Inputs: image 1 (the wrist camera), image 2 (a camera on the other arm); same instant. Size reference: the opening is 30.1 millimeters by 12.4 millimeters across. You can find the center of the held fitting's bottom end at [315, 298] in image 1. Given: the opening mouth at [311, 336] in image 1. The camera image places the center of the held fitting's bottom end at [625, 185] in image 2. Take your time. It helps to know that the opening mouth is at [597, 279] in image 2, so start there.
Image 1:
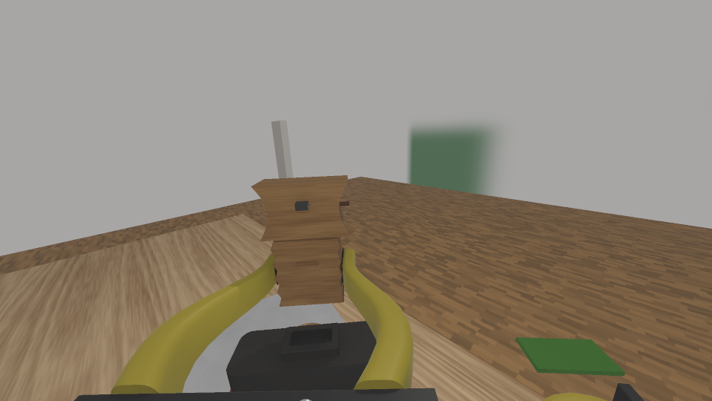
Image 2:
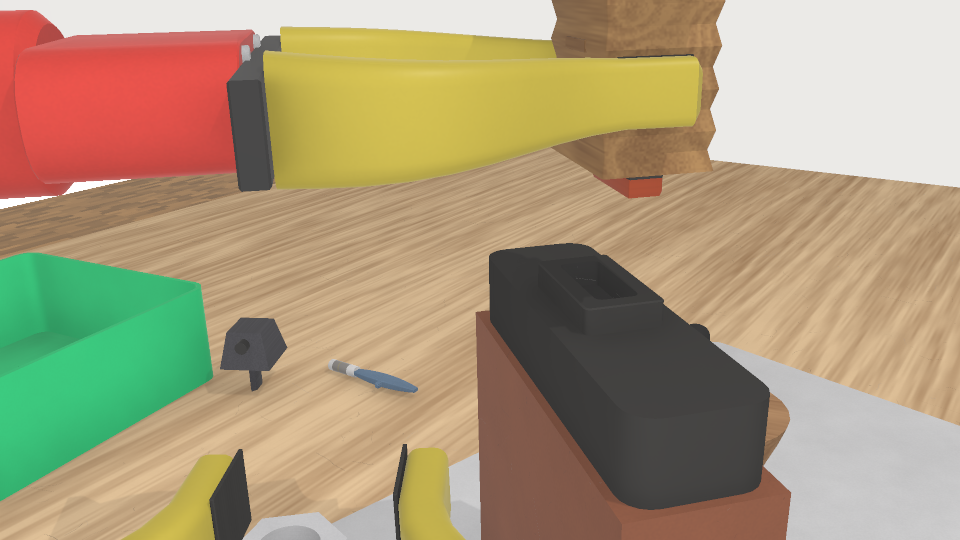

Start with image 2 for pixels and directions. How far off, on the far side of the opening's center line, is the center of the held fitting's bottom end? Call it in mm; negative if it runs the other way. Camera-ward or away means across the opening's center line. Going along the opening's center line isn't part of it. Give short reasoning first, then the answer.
Image 2: tip at [625, 185], opening at [597, 279]
Image 1: tip at [315, 298], opening at [311, 336]
Let g be the gap along the axis, d the offset away from image 2's camera, and s the offset to the right in image 2
s ≈ 6.7 mm
In image 2 it looks 25.2 mm out along the axis: 0.94 g + 0.34 d - 0.01 s = 25.2
In image 1 it looks 5.9 mm across the axis (right is positive): -0.82 d + 0.58 s = 5.9
Solving: g = 27.8 mm, d = -2.5 mm
Answer: -2.5
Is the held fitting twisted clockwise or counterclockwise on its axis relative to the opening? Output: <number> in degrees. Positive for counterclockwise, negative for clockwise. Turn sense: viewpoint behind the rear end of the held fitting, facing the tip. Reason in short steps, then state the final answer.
Across its tip, its midline runs from [609, 186] to [640, 184]
Matched to the opening, that would run from [610, 186] to [639, 184]
So it's rolled about 2° clockwise
Answer: -2
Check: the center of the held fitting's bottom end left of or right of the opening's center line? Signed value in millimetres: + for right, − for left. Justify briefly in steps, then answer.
Tip at [625, 185], opening at [597, 279]
Gap along the axis ≈ 27.8 mm
Pushed straight in, it lands at [621, 283]
Its miss has a component of 24.3 px right
Scale that way ≈ 3.61 px/mm
Offset = 24.3 / 3.61 = 6.7 mm
Answer: 6.7
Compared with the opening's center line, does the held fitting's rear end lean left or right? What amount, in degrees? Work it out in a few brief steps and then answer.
Tip at [625, 185]
30 mm back along its center line: [629, 71]
If it were straight, that would be at [629, 71]
The difference has a component of 0.0 px left
At about 3.97 px/mm, that's 0.0 / 3.97 = 0.0 mm
Its rear end leans asin(0.0 / 30) = 0° that way
Answer: 0°
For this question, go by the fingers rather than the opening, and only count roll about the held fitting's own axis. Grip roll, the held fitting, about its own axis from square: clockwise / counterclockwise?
Counterclockwise
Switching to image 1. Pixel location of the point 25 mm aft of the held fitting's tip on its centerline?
[312, 268]
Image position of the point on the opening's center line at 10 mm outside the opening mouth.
[310, 325]
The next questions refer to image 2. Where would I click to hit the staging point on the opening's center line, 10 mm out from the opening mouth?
[598, 245]
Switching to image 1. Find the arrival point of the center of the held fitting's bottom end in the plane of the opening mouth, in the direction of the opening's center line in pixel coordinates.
[318, 330]
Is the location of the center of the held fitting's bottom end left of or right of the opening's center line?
Right
